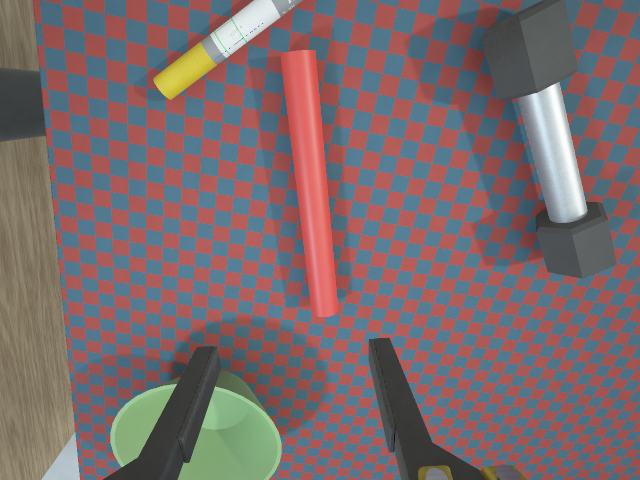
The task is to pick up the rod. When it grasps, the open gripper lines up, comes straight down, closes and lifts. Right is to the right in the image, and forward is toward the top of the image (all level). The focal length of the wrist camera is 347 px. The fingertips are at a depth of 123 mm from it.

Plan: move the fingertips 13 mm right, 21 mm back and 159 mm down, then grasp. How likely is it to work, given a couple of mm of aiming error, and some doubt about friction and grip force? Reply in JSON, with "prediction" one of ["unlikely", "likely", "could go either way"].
{"prediction": "likely"}

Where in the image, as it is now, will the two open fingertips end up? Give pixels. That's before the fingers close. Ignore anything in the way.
[286, 241] and [352, 238]

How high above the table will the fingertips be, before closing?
8 mm

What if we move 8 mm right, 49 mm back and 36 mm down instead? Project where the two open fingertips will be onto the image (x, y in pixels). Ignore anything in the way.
[263, 385] and [368, 380]

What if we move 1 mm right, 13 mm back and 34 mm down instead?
[243, 329] and [358, 323]
